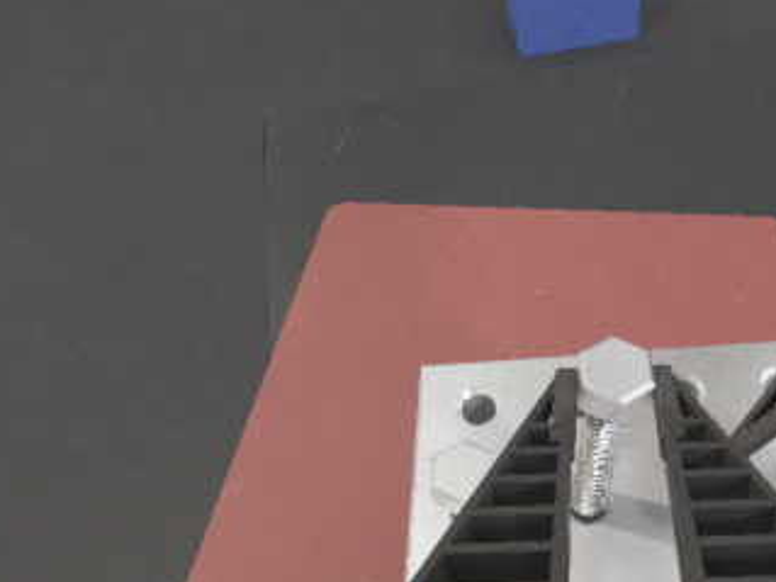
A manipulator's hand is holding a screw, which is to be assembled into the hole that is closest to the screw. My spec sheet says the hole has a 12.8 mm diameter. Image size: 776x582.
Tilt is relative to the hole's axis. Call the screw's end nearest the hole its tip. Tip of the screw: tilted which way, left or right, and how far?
8° to the left

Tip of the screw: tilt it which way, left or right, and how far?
8° to the right

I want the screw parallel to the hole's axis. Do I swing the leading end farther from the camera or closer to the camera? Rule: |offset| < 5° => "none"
none

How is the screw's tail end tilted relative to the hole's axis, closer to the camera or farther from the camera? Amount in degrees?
farther, 2°

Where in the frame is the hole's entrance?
(588, 502)

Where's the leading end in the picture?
(587, 499)

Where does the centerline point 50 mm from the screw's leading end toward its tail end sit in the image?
(606, 416)

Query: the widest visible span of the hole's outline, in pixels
39 px

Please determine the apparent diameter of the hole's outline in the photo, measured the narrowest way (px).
36 px

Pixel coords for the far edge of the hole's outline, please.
(586, 484)

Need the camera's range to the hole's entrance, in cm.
26.7 cm

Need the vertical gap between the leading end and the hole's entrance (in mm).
2.4 mm

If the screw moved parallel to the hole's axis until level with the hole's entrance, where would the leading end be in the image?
(588, 502)

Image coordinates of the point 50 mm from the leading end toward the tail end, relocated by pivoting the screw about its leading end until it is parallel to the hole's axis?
(583, 423)
